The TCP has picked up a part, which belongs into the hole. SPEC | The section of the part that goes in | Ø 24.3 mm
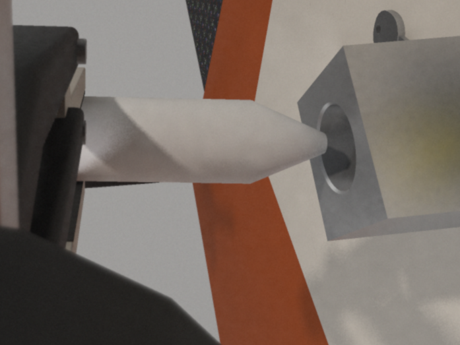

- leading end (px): [323, 143]
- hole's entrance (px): [334, 147]
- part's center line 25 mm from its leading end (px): [238, 141]
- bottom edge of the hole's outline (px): [339, 191]
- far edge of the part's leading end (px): [319, 143]
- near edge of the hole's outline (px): [353, 146]
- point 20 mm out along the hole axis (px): [267, 154]
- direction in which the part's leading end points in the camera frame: [1.00, 0.02, 0.05]
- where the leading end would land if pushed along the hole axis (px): [331, 142]
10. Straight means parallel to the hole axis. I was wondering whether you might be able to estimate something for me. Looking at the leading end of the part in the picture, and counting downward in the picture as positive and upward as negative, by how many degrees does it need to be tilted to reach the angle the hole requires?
-6.4°
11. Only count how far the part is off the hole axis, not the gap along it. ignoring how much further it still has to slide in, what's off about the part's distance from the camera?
it's too far
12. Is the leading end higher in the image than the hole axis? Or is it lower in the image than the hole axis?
higher
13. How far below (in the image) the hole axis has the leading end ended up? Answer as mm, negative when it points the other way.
-1.7
